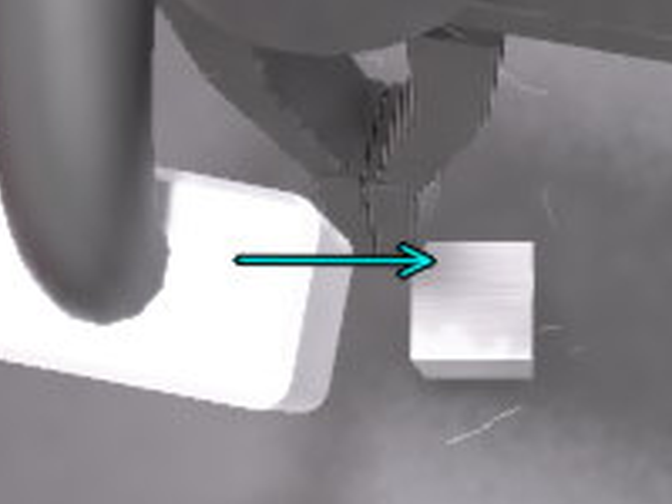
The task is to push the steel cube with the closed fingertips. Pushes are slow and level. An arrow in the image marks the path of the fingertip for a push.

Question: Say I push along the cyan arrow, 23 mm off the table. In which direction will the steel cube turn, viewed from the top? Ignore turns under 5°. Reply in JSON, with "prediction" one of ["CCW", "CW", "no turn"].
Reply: {"prediction": "CW"}
